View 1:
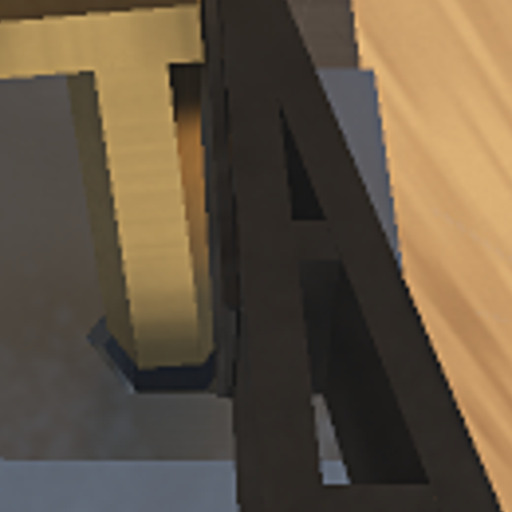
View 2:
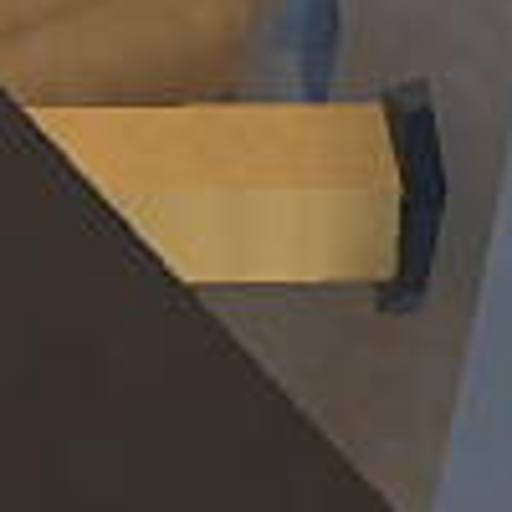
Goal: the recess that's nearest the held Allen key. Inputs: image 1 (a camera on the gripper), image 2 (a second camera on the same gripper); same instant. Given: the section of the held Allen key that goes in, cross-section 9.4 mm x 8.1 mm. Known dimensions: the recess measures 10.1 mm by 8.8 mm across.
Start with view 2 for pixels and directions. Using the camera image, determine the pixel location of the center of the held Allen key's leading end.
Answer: x=387, y=193
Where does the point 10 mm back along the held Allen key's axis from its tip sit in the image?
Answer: x=176, y=196
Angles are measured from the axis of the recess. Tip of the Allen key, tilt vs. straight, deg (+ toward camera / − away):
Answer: 3.2°
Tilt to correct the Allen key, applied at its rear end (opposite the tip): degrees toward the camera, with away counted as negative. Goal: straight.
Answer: 3.2°
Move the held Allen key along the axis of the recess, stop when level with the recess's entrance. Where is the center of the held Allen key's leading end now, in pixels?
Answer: x=400, y=195
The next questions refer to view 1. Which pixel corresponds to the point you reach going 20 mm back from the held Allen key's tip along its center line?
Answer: x=144, y=137
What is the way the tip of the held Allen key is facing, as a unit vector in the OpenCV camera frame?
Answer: [0.12, 0.73, 0.68]
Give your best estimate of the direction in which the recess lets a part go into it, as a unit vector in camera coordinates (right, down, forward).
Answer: [0.00, 0.73, 0.69]
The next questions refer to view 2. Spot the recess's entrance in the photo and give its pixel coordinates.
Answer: x=401, y=197
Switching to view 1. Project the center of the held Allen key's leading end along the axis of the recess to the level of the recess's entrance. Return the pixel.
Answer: x=170, y=334
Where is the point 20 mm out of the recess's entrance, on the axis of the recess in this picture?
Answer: x=178, y=146
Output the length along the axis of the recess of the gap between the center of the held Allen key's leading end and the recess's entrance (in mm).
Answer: 0.6 mm
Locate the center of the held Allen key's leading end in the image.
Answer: x=170, y=329
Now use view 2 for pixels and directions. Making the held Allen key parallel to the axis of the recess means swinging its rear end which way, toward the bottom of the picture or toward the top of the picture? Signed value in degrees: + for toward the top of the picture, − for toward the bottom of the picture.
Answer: 5.9
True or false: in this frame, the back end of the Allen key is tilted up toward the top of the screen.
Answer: False
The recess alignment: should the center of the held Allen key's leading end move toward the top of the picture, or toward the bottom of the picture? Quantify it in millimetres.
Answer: Down, 0.1 mm
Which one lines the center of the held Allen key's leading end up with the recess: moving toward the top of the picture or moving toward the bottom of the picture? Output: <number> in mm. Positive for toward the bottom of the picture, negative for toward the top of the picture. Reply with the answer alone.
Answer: 0.1
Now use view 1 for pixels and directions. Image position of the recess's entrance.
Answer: x=169, y=337
